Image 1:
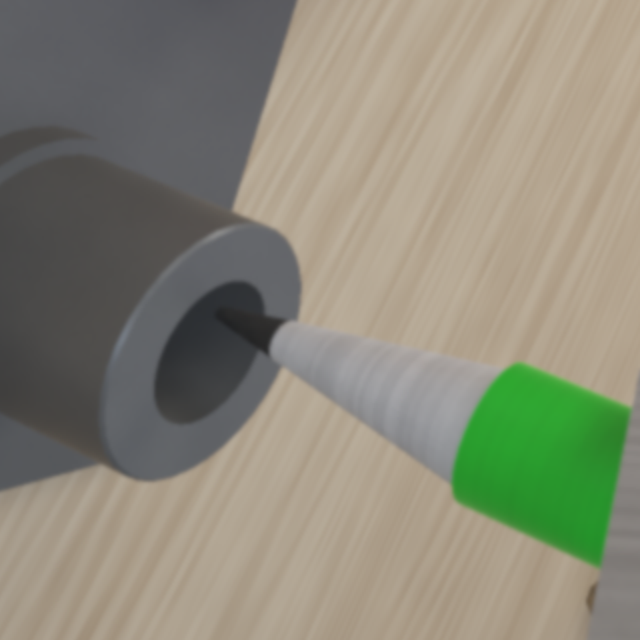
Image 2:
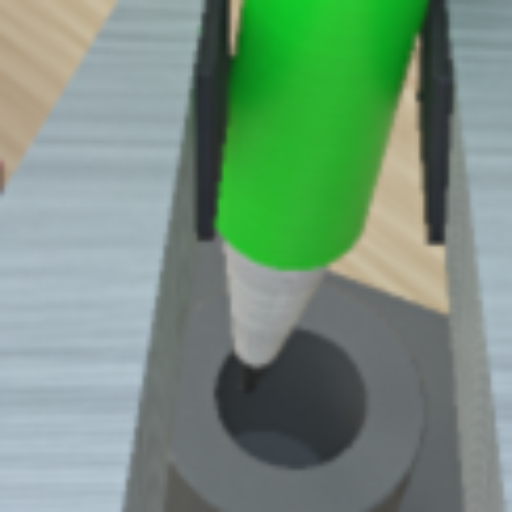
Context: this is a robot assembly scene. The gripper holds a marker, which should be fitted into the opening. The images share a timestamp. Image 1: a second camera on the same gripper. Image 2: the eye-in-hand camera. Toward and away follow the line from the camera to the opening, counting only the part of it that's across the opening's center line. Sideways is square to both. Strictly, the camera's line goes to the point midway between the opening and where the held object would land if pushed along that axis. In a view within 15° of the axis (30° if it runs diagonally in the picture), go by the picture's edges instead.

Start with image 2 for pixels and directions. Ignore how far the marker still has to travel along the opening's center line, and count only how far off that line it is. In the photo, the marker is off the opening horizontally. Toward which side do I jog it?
The right side

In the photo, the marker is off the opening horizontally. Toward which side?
The left side
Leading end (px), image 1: (220, 312)
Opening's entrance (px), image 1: (212, 352)
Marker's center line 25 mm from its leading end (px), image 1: (403, 392)
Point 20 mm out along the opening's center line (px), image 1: (355, 417)
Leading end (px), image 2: (247, 387)
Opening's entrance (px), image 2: (291, 396)
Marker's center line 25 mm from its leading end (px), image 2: (274, 265)
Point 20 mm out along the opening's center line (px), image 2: (316, 301)
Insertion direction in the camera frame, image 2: [-0.14, 0.69, 0.71]
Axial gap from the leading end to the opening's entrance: 0.02 cm
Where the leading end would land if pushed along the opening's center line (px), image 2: (246, 388)
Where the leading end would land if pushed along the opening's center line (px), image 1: (219, 312)
